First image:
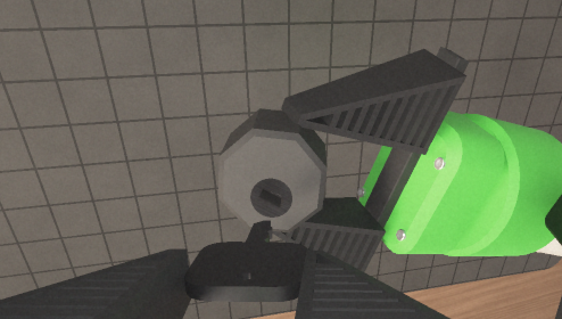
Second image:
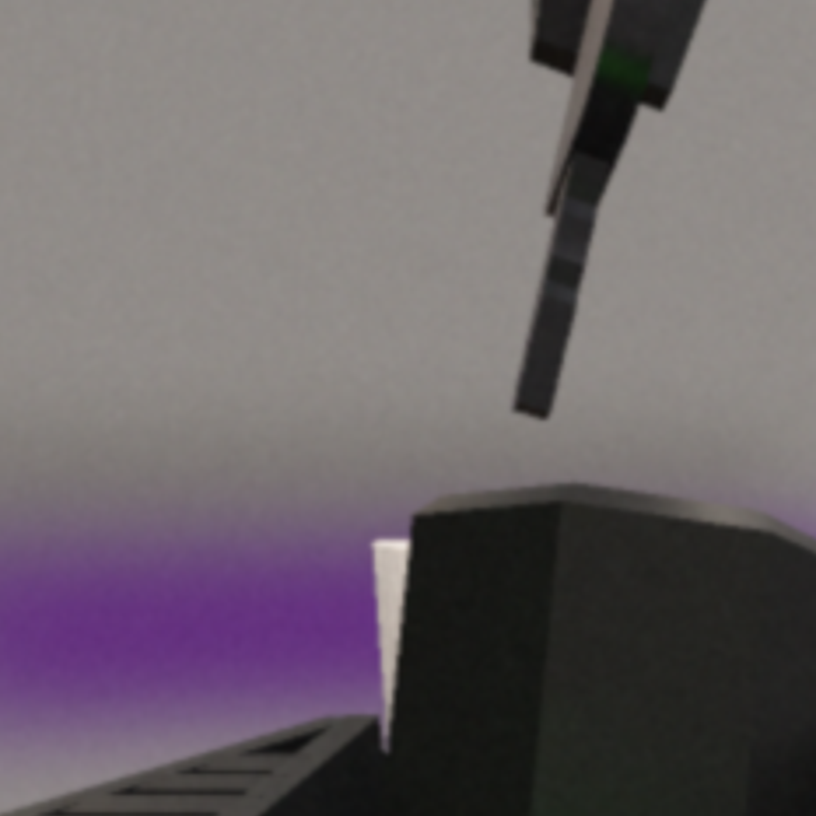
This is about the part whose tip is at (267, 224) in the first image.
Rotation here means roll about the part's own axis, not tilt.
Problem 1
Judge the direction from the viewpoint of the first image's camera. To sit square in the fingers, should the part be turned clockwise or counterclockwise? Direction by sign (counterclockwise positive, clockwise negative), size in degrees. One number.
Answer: 0.0

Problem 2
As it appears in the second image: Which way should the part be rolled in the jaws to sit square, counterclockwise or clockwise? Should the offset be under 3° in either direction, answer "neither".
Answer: neither

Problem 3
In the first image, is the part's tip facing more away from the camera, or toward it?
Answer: away

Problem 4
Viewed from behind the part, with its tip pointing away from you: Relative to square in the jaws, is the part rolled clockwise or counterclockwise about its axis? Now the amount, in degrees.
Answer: 0.0°
